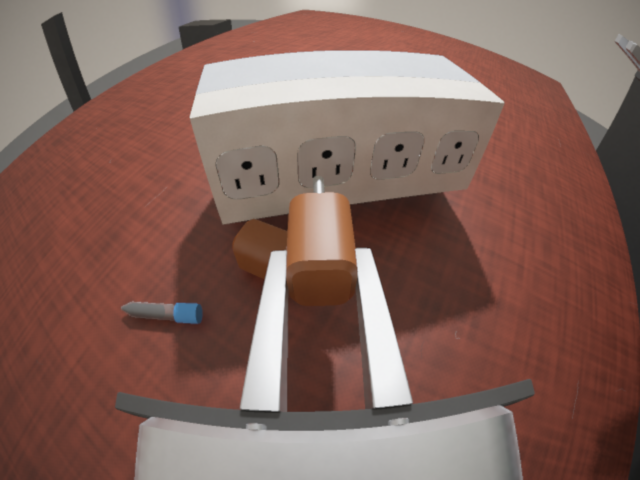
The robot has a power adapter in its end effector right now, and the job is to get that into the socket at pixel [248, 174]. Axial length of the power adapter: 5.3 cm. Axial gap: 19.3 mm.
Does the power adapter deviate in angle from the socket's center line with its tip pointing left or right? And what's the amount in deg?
right, 11 deg
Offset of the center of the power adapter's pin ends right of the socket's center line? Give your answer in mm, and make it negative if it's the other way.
31.6
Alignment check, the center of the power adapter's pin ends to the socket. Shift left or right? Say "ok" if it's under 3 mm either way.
left
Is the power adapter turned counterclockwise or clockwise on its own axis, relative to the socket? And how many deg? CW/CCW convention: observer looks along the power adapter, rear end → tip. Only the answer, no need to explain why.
counterclockwise, 1 deg
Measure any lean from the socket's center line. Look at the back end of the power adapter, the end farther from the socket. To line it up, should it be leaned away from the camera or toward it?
Away
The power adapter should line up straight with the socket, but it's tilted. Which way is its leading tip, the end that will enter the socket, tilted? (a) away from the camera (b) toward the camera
a
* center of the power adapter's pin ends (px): (318, 189)
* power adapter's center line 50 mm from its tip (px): (321, 281)
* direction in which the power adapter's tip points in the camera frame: [-0.03, -0.77, 0.64]
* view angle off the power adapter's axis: 40 deg
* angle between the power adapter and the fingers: 0 deg
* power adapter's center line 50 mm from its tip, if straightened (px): (348, 282)
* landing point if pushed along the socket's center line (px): (310, 163)
